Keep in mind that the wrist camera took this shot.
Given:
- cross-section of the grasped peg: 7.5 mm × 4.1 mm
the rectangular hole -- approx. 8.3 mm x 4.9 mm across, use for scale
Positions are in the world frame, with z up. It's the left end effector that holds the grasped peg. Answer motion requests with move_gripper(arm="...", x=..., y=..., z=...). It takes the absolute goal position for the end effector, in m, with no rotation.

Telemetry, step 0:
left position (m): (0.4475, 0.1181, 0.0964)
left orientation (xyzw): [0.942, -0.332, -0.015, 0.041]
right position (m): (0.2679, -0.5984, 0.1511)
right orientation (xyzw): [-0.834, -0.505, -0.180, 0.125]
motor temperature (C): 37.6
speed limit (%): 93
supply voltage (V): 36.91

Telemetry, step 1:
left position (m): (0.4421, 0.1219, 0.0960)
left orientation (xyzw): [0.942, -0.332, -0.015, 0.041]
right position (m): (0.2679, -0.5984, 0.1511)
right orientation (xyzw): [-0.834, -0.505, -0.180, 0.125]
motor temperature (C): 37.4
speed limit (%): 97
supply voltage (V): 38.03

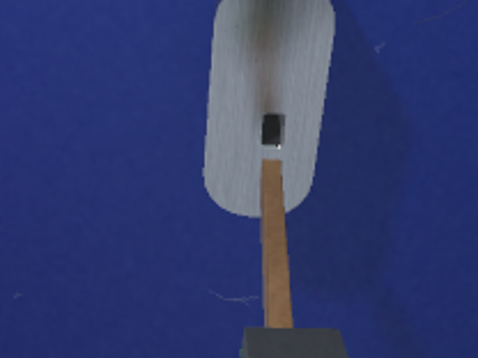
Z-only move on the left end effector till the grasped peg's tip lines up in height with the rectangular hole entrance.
move_gripper(arm="left", x=0.4421, y=0.1219, z=0.0858)
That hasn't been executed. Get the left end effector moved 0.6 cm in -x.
move_gripper(arm="left", x=0.4361, y=0.1219, z=0.0960)
